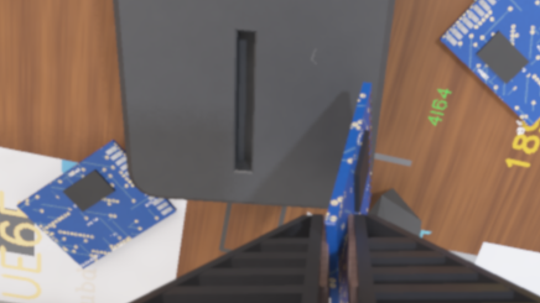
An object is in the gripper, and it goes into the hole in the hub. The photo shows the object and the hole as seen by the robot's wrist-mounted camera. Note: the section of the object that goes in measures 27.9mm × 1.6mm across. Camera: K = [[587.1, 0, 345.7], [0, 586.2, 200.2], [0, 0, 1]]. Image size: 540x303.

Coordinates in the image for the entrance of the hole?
(244, 105)
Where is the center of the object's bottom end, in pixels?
(367, 142)
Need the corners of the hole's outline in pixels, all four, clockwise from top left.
(236, 31), (254, 33), (251, 172), (235, 170)
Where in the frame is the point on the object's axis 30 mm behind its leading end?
(342, 249)
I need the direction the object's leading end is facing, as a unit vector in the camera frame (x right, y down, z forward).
[0.16, -0.66, 0.73]
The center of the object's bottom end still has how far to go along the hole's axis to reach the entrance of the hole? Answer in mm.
5 mm
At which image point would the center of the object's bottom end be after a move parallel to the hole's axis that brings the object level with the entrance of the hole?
(365, 132)
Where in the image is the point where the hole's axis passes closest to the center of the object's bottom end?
(241, 115)
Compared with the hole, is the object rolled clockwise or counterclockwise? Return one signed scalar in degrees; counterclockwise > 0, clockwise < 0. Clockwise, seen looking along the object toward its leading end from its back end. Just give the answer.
6
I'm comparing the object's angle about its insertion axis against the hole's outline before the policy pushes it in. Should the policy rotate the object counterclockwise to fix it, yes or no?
No.
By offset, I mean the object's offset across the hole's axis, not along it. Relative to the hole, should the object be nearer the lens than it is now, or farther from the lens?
Nearer
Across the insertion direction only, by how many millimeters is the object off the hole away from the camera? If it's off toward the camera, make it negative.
+5 mm
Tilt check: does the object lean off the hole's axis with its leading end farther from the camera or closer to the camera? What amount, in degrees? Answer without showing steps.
Closer, 14°
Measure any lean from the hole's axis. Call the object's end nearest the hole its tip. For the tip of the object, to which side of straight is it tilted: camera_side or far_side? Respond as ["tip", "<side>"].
["tip", "camera_side"]
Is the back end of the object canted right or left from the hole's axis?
Left
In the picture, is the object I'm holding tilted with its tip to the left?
No
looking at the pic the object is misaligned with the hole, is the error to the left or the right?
to the right
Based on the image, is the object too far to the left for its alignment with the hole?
No
